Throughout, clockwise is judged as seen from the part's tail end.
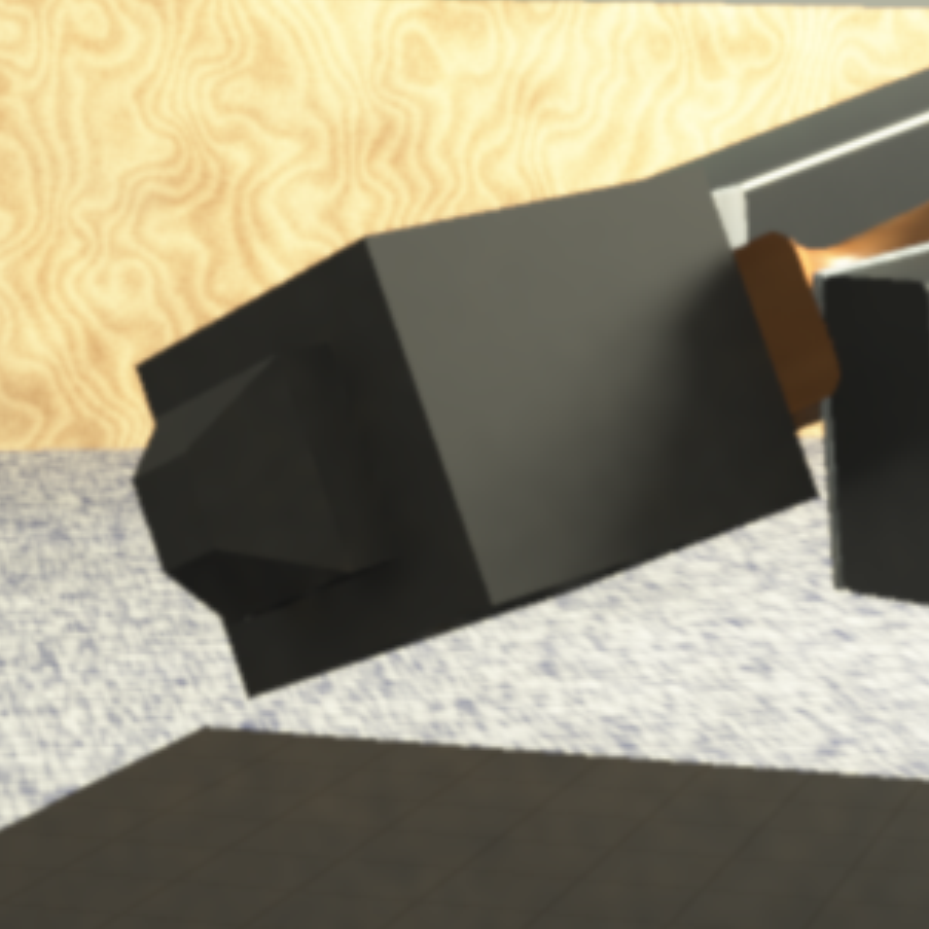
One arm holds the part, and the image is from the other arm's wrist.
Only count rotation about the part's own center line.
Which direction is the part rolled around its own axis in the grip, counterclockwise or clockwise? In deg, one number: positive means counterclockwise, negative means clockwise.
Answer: -21.5
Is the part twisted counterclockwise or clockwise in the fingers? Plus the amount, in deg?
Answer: 21.5° clockwise
